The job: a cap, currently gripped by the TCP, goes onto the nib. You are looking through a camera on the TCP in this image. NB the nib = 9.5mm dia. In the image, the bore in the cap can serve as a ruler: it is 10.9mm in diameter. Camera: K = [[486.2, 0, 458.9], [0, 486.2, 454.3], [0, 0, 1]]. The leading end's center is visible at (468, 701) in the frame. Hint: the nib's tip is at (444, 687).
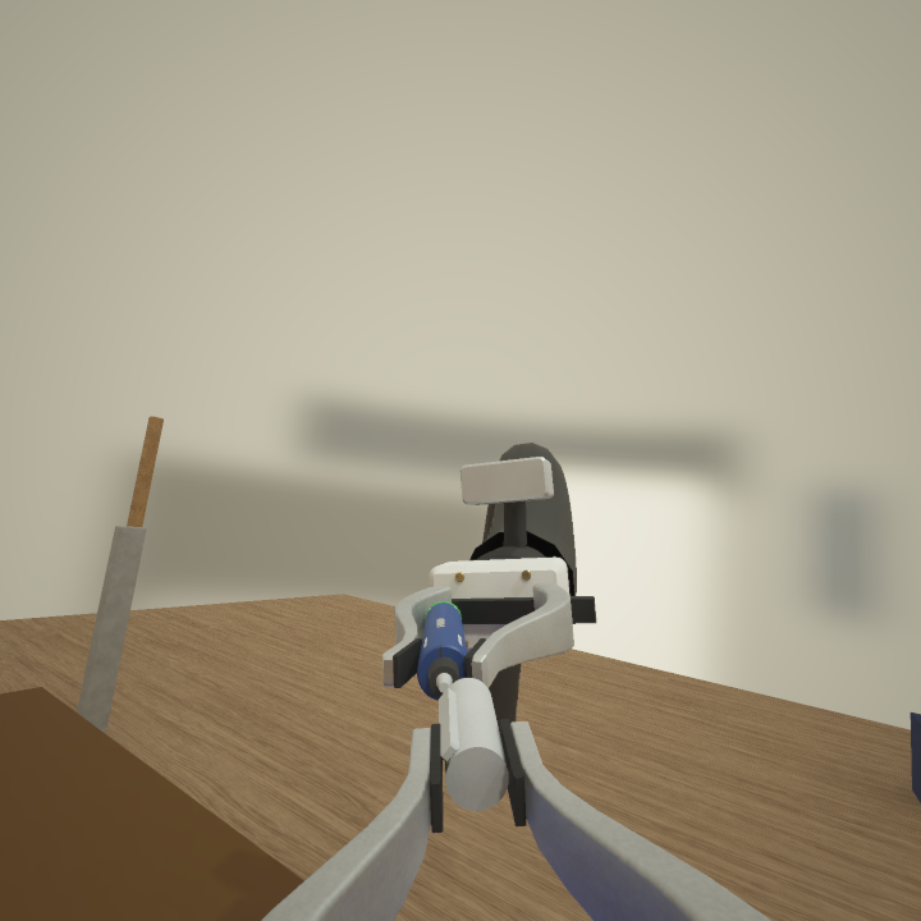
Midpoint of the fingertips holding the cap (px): (471, 741)
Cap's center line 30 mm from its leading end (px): (476, 768)
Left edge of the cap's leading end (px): (444, 703)
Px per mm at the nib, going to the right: 3.6
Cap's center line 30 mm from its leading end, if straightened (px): (475, 753)
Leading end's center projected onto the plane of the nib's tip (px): (467, 699)
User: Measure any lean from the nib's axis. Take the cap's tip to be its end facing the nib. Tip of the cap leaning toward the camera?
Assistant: Yes
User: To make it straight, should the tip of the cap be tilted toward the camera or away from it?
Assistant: The tip should be tilted 6.0° away from the camera.
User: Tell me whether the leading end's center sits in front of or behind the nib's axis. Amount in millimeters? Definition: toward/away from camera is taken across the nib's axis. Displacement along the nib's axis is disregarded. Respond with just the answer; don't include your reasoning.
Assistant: Behind, 4 mm
